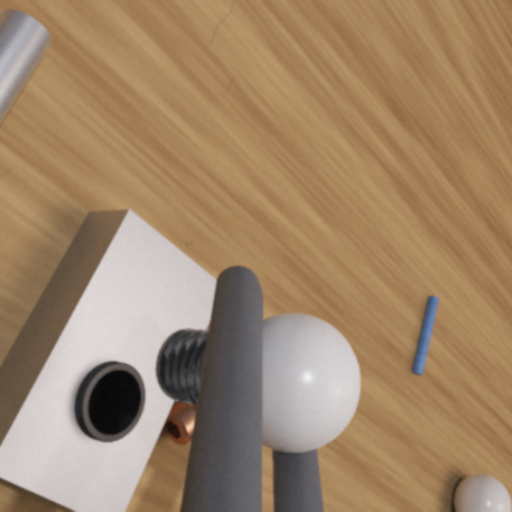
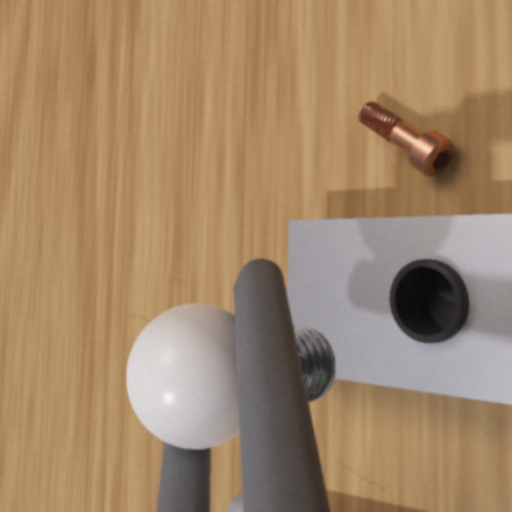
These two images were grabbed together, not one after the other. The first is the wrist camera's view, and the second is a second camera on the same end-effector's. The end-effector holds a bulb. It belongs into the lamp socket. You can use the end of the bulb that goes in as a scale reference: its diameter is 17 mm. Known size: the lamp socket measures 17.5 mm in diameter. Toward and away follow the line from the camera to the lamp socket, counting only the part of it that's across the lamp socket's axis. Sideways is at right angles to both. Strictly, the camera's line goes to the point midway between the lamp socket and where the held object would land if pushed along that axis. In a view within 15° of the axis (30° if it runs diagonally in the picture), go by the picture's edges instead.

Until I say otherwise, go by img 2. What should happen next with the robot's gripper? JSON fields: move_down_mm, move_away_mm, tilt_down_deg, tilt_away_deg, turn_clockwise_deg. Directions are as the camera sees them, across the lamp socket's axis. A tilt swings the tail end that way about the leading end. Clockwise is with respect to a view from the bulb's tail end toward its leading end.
{"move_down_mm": -12.8, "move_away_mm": -10.8, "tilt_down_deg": 1, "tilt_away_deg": -1, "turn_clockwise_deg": 0}
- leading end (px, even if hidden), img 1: x=181, y=363
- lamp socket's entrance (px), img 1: x=115, y=402
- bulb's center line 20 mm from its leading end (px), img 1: x=241, y=373
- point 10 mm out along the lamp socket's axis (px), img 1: x=137, y=407
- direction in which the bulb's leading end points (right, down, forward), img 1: [-0.74, 0.07, 0.67]
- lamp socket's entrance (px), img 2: x=424, y=300
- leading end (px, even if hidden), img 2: x=308, y=363
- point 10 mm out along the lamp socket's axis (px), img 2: x=403, y=301
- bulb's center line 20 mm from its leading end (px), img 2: x=248, y=369
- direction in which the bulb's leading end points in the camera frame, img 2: [0.70, 0.13, 0.70]
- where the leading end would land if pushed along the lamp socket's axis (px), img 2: x=394, y=353
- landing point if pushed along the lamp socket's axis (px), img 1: x=94, y=348
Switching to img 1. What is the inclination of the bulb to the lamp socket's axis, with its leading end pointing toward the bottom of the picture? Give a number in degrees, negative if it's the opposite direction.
1
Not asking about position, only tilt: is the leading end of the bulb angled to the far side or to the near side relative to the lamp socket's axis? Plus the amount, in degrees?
1 degree to the near side
